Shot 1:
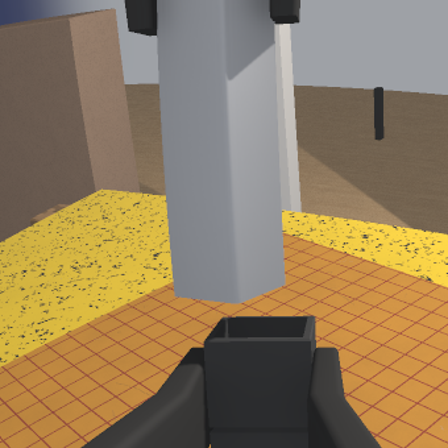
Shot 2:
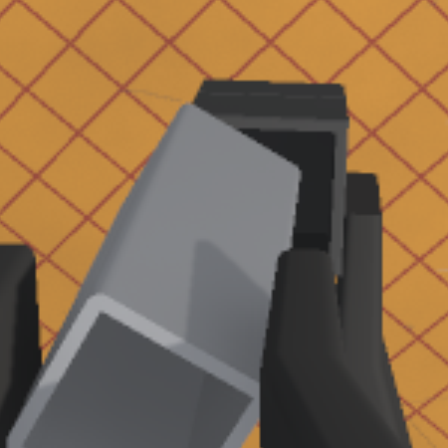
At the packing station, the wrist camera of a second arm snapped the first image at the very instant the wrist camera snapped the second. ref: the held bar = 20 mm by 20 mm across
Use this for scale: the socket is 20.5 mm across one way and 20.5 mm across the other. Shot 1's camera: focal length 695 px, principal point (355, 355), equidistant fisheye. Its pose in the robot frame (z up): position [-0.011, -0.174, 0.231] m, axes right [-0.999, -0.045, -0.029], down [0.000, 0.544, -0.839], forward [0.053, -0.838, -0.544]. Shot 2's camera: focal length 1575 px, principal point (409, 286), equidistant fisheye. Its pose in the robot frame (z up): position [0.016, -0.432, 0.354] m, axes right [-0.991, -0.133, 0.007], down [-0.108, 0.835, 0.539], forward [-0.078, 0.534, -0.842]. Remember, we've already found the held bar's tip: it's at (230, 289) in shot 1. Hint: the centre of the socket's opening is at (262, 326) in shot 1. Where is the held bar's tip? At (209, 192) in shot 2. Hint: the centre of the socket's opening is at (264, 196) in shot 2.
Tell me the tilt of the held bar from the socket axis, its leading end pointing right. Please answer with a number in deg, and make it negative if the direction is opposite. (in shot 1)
2.0
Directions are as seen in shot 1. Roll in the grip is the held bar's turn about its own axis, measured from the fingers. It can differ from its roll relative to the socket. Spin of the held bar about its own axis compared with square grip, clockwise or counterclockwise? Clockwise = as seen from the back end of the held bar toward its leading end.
clockwise
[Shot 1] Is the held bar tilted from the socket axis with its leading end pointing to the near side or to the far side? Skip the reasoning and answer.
far side
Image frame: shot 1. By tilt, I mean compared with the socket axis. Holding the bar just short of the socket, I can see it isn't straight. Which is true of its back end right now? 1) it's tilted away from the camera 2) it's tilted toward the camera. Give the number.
2
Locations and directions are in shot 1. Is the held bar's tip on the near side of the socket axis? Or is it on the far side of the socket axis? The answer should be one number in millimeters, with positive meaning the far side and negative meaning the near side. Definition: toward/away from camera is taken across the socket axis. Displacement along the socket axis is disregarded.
3.3
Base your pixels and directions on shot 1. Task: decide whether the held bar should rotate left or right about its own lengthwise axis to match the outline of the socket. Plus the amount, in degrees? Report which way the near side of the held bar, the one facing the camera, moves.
29.0° right
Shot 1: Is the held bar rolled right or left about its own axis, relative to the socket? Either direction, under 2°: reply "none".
left
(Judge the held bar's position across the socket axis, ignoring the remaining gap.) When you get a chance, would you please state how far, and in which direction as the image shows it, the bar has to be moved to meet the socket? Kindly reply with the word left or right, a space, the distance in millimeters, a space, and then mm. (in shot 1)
right 7.4 mm
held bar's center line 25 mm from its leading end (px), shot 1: (223, 186)
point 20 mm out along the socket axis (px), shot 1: (260, 243)
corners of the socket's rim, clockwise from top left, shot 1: (227, 317), (307, 317), (303, 337), (212, 337)
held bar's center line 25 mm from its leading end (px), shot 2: (192, 245)
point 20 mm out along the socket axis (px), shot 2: (260, 227)
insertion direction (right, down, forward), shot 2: [-0.06, -0.27, 0.96]
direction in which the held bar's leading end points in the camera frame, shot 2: [-0.03, -0.33, 0.94]
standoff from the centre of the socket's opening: 8.7 mm
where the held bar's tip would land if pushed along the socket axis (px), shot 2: (213, 179)
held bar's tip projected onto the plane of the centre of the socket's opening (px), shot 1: (231, 325)
